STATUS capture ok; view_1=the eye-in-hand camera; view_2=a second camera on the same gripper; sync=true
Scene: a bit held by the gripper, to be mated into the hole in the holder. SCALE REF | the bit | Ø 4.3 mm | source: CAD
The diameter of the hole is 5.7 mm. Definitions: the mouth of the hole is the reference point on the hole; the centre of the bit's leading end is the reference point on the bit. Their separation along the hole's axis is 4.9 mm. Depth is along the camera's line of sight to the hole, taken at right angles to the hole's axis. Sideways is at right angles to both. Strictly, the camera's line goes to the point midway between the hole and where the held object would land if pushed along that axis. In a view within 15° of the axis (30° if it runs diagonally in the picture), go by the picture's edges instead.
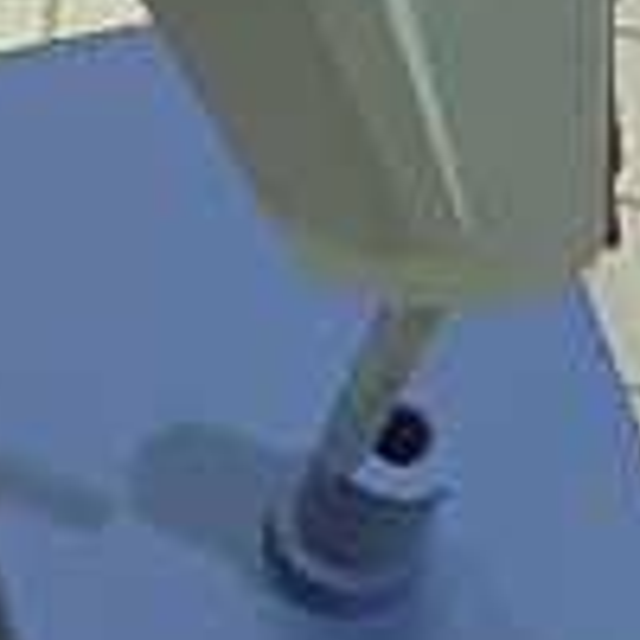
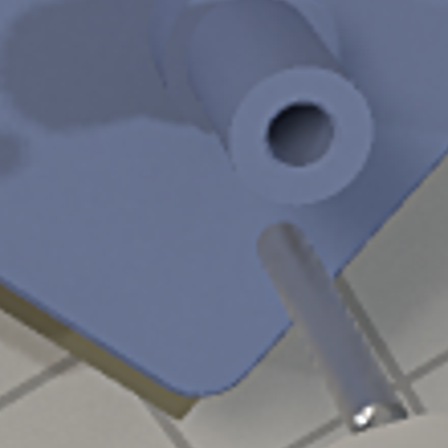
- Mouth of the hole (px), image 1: (400, 434)
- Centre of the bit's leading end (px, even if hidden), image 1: (339, 455)
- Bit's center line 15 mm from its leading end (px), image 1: (377, 376)
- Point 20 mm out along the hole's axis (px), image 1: (458, 329)
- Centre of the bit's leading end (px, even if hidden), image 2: (280, 243)
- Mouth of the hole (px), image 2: (301, 137)
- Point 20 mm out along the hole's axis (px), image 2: (367, 241)
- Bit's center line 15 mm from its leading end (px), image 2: (327, 328)
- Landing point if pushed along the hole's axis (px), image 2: (266, 218)
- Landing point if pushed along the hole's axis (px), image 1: (328, 479)
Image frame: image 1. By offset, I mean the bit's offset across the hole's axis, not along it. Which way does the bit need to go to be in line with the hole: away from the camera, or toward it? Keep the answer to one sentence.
It needs to go away from the camera.
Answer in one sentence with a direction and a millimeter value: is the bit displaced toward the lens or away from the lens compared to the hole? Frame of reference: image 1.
It is displaced 7 mm toward the lens.
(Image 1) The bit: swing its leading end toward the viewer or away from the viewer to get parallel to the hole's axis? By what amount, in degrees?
0.0°
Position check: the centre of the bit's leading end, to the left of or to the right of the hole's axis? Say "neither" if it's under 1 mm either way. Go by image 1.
Left
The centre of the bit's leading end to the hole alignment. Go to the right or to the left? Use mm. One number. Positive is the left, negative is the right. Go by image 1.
-4
